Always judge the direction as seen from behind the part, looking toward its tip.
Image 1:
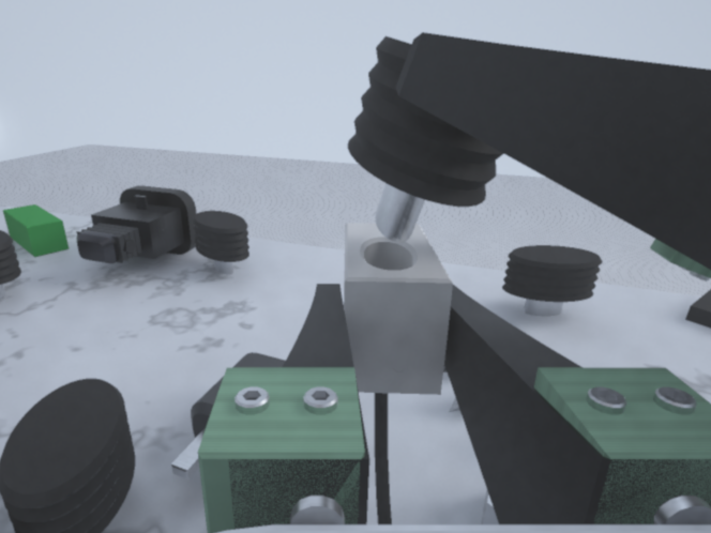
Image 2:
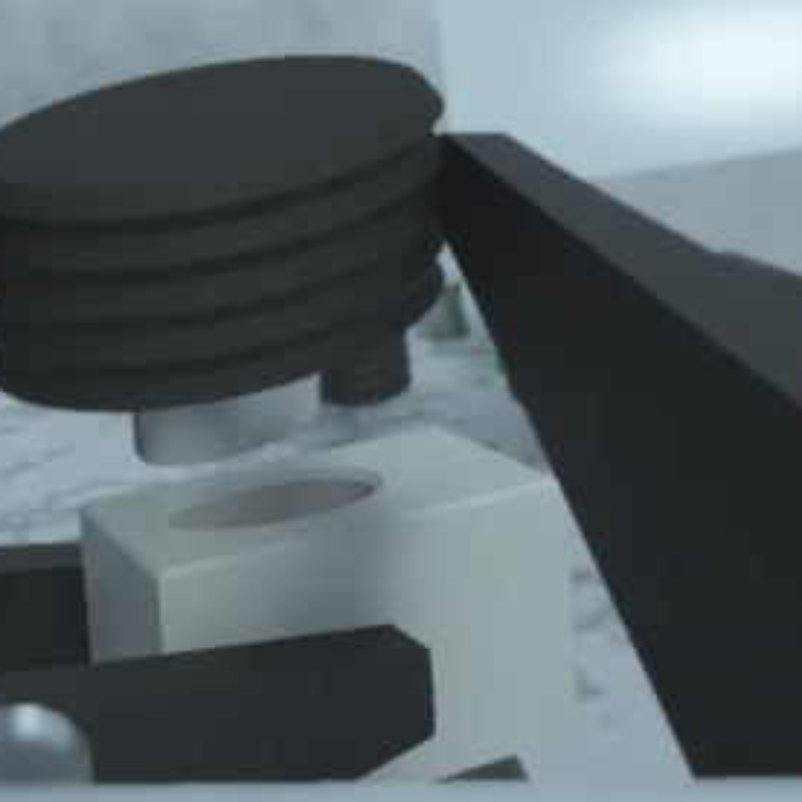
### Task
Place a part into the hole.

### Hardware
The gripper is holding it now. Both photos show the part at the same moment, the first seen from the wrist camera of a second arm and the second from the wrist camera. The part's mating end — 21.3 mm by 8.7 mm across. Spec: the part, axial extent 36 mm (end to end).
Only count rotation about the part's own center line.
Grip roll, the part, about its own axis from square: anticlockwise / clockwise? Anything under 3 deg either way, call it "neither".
anticlockwise
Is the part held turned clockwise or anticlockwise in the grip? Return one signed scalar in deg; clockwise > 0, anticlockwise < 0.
-19
